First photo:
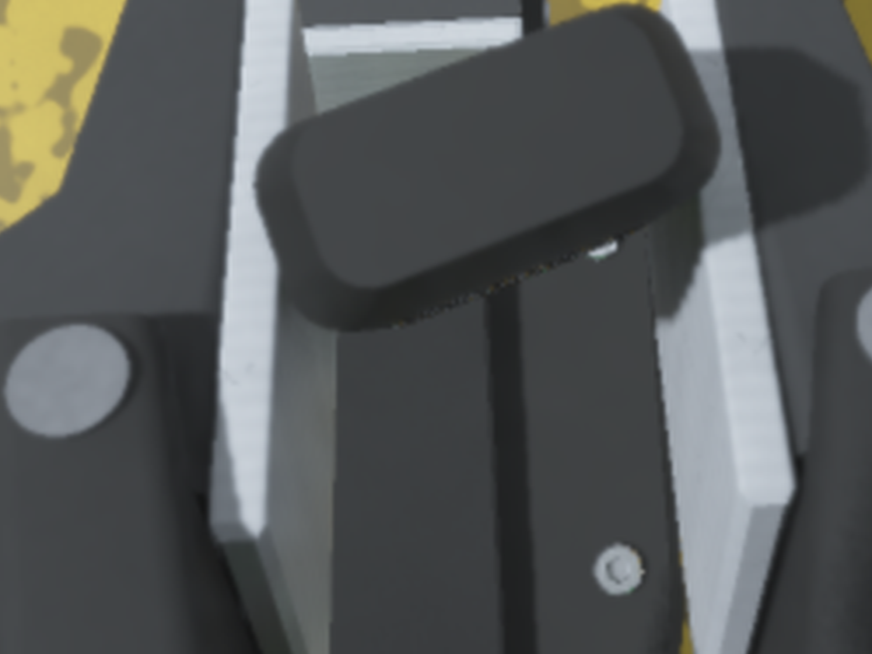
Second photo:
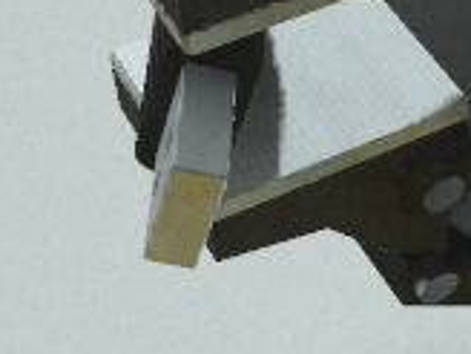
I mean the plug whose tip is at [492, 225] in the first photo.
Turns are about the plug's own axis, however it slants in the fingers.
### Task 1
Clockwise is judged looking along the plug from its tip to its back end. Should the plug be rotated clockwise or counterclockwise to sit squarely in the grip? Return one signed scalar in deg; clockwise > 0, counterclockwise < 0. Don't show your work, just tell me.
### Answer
-18.2

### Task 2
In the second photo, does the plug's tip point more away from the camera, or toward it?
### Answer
toward

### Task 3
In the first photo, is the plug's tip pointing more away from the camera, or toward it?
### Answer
away

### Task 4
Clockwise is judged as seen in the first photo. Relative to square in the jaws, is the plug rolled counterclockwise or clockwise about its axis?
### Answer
counterclockwise

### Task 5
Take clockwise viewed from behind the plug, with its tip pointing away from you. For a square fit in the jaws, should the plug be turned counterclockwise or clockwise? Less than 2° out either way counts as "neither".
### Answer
clockwise

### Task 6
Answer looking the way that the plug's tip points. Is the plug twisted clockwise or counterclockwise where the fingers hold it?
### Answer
counterclockwise
